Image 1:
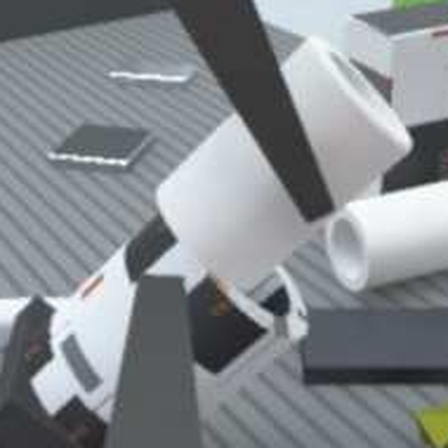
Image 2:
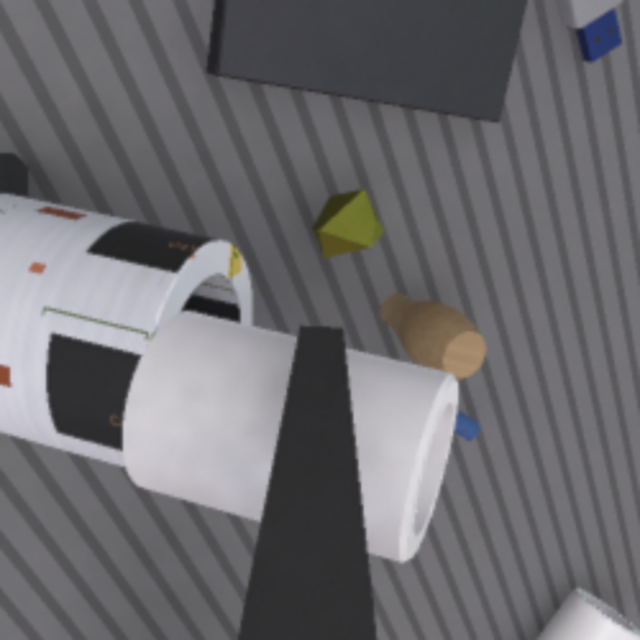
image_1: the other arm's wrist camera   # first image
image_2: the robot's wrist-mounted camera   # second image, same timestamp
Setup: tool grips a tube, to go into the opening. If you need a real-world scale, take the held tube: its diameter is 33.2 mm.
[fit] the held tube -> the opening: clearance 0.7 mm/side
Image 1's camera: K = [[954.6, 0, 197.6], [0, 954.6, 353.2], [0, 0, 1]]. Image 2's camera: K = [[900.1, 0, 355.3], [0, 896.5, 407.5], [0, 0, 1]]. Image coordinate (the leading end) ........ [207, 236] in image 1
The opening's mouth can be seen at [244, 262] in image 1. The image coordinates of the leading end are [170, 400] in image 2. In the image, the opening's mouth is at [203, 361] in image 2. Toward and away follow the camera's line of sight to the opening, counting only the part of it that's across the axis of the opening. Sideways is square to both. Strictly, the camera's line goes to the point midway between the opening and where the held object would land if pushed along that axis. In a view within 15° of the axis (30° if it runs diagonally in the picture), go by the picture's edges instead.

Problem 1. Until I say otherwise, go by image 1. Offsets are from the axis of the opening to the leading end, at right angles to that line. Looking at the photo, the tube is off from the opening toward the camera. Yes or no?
Yes
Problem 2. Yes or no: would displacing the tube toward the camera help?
No
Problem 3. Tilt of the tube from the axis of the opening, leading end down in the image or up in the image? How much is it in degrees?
0.0°
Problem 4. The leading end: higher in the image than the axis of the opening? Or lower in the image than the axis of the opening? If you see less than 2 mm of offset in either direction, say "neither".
higher
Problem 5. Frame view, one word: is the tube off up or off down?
up
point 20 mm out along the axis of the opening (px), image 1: [303, 209]
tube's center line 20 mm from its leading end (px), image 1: [267, 181]
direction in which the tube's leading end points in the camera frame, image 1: [-0.69, 0.59, 0.41]
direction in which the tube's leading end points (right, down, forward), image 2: [-0.94, -0.24, 0.22]
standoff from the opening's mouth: 0.0001 m
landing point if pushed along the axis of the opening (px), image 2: [169, 400]
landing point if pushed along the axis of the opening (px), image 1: [206, 236]
